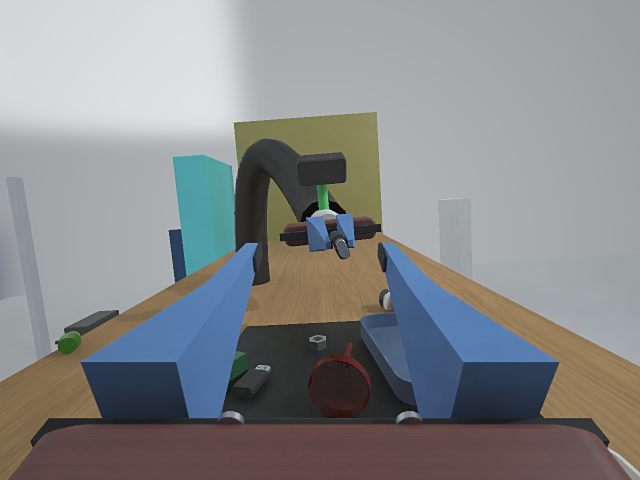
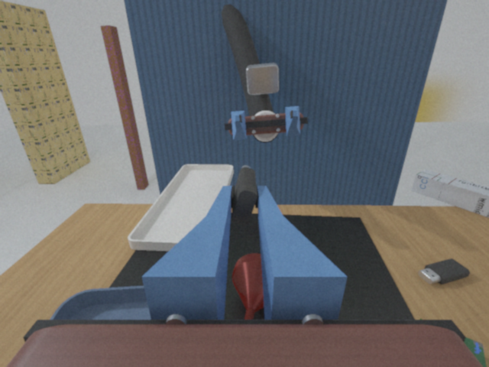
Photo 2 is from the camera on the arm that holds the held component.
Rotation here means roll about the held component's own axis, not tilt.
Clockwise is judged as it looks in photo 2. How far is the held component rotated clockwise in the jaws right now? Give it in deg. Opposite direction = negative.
16

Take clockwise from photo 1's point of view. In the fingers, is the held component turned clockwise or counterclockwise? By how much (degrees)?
16° counterclockwise

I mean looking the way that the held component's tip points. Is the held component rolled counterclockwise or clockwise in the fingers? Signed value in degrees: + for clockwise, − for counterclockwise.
16
